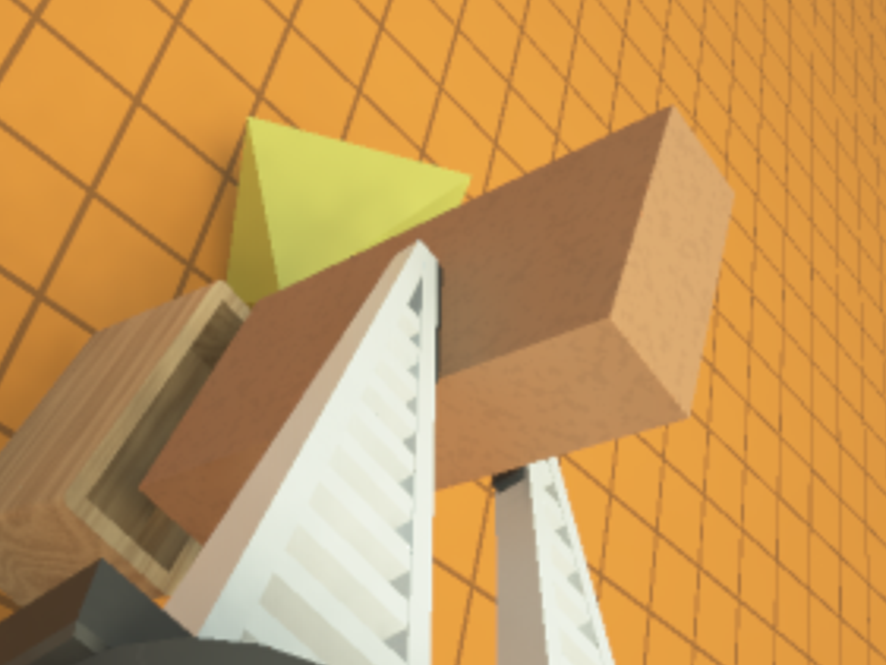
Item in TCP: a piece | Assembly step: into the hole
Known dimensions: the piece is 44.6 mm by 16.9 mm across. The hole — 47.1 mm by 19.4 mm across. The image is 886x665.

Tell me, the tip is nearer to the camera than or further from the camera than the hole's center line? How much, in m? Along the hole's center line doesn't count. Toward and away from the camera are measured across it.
0.001 m further
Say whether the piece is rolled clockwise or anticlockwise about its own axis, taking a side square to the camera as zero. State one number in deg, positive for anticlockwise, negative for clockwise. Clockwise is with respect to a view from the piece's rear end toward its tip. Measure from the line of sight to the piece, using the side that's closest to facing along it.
31
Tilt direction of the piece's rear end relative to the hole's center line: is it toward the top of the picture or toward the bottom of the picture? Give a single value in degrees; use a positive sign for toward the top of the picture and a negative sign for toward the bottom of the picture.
3
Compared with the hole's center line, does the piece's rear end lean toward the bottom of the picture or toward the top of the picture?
Up
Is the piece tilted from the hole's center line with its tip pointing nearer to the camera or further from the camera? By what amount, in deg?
0 deg
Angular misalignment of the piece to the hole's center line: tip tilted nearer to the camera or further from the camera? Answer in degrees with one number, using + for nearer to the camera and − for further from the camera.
0
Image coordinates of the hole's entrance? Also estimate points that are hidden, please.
(197, 428)
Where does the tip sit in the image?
(236, 420)
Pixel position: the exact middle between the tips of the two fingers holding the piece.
(466, 316)
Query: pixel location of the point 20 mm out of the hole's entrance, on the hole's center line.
(274, 404)
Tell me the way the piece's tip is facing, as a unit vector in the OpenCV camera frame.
[-0.75, 0.31, 0.58]
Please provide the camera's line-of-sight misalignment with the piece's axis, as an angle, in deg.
42
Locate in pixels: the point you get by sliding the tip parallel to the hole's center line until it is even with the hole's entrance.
(203, 429)
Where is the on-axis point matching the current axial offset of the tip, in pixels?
(229, 418)
